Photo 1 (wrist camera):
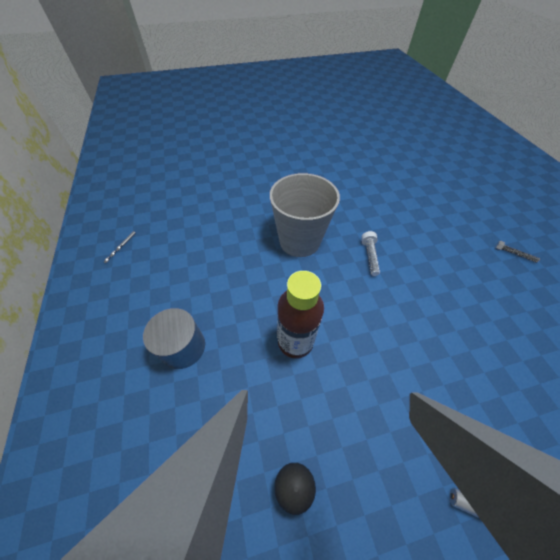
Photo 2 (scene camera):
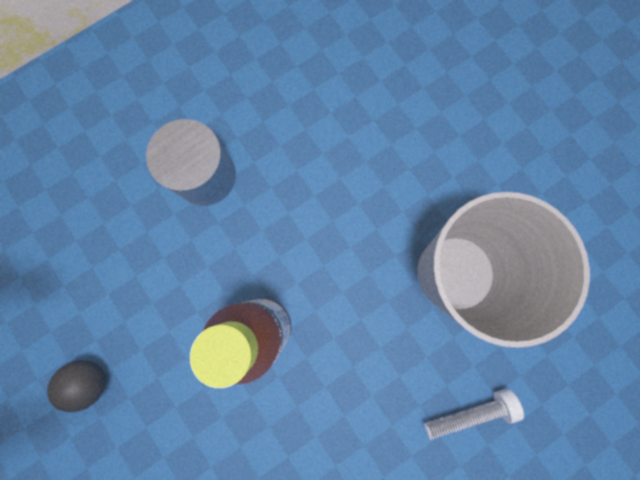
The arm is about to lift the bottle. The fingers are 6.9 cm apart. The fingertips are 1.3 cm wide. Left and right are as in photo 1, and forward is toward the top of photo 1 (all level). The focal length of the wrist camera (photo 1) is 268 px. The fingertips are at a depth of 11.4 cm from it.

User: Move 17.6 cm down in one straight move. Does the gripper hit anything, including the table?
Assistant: No.

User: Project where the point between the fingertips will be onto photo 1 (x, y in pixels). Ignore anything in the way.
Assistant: (300, 434)

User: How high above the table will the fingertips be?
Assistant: 1.9 cm

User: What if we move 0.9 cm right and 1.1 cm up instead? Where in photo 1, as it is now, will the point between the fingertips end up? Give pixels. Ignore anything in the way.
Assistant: (356, 400)

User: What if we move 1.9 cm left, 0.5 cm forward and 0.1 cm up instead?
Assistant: (283, 391)
